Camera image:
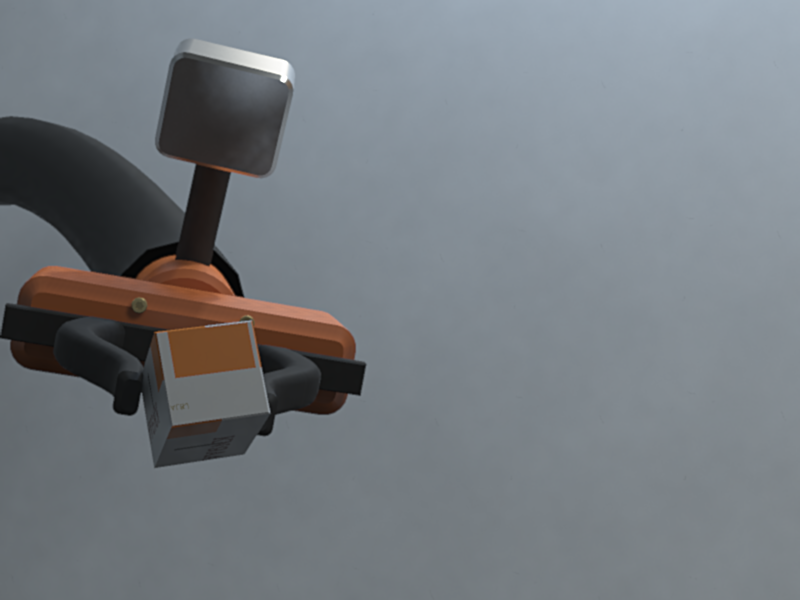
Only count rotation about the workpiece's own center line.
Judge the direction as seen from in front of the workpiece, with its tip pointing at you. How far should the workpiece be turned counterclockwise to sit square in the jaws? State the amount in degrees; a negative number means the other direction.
-17.9
